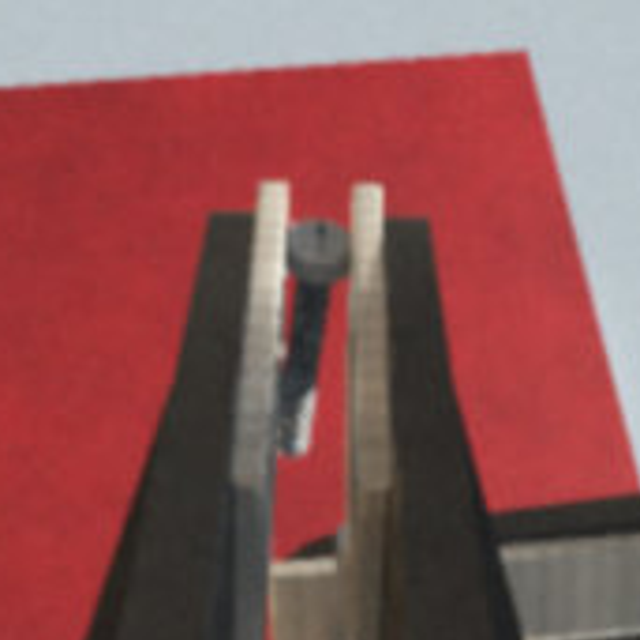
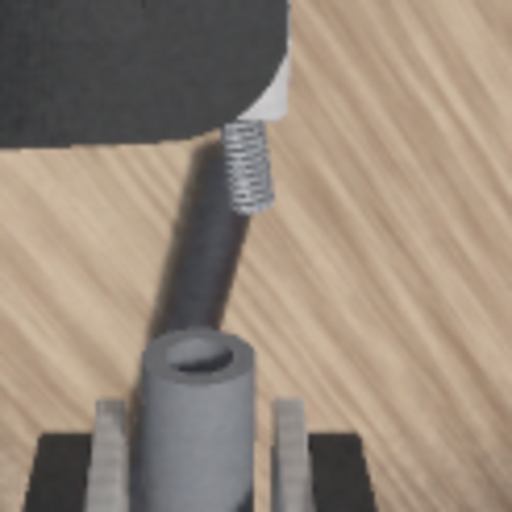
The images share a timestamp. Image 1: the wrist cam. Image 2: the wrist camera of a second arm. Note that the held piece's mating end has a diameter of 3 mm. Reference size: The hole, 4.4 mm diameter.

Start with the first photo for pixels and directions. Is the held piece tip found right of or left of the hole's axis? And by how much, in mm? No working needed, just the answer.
Left, 8.0 mm
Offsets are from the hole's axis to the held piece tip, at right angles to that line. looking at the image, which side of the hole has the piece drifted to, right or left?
left
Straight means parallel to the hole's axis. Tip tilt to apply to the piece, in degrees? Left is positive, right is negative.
-4.9°
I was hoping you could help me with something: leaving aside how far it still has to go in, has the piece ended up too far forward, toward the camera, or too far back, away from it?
back
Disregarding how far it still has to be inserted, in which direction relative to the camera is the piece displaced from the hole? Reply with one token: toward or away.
away
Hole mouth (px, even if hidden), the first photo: [379, 538]
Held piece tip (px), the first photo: [290, 446]
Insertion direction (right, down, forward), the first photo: [-0.05, 0.88, 0.48]
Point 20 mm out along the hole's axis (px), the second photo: [197, 53]
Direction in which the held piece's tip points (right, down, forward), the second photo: [0.13, 0.76, 0.64]
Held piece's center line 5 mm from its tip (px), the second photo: [243, 134]
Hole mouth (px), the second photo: [198, 356]
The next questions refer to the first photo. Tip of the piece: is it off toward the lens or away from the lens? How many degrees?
Away from the lens, 7.1°
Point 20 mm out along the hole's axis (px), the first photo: [394, 338]
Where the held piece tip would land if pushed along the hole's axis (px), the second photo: [251, 299]
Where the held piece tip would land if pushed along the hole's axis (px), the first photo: [287, 512]
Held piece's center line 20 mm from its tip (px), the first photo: [318, 255]
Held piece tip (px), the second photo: [252, 203]
